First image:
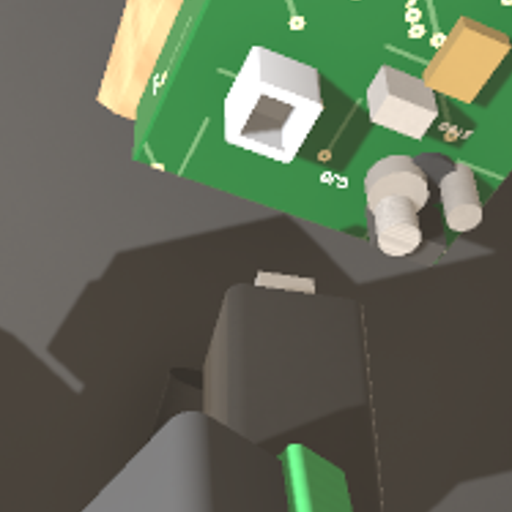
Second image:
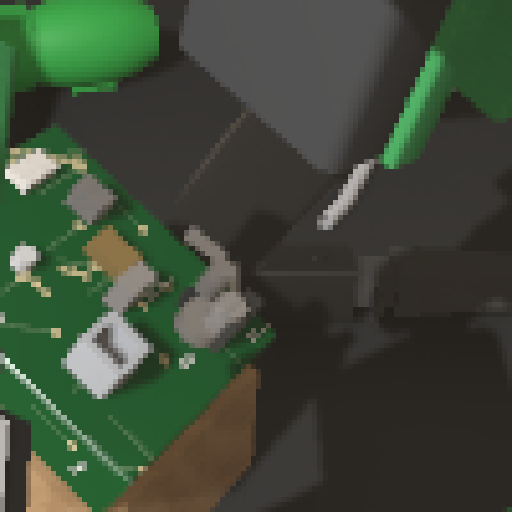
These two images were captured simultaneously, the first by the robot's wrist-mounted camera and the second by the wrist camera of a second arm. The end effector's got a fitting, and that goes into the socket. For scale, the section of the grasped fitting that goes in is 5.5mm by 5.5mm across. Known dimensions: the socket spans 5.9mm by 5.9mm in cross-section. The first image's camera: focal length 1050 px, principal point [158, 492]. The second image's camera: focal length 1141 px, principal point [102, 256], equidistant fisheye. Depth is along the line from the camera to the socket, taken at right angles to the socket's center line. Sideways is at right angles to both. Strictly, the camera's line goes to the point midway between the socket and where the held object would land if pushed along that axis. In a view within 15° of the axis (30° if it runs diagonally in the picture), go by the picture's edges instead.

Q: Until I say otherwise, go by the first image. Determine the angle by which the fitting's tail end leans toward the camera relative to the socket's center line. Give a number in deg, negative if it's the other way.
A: -1.8
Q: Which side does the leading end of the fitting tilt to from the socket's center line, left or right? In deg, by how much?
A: Right, 0.8 degrees
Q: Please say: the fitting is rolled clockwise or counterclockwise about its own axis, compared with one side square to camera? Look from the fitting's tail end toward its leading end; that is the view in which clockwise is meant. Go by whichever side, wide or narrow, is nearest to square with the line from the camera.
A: Clockwise
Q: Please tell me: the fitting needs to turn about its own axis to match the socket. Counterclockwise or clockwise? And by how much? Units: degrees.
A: Clockwise, 12.4 degrees
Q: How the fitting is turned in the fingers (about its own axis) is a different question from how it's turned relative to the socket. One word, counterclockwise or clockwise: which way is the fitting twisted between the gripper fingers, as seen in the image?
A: counterclockwise
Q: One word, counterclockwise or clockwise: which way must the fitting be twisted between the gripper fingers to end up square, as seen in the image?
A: clockwise
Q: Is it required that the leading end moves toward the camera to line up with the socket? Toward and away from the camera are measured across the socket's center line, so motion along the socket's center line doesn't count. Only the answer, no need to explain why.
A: Yes
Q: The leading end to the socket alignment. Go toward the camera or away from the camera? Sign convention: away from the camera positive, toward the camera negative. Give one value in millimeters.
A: -1.0
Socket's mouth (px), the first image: [273, 123]
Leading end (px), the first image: [278, 294]
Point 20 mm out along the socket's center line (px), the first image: [280, 240]
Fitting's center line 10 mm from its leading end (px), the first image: [282, 370]
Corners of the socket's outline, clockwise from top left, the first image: [261, 93], [308, 111], [284, 152], [238, 135]
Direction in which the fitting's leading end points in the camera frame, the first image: [0.03, -0.83, 0.56]
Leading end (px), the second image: [207, 239]
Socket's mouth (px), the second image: [116, 343]
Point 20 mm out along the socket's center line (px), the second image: [177, 264]
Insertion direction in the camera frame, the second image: [-0.40, 0.58, 0.71]
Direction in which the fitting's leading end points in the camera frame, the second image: [-0.43, 0.56, 0.71]
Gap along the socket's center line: 26.8 mm
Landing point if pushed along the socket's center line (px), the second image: [122, 348]
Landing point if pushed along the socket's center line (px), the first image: [268, 131]
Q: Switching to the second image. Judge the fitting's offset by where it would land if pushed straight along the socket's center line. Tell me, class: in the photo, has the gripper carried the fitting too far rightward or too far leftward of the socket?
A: It has carried it too far rightward.
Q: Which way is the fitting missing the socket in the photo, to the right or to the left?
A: It's missing it to the right.
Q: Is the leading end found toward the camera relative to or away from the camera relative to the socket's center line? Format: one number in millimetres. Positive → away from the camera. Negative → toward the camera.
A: -0.1
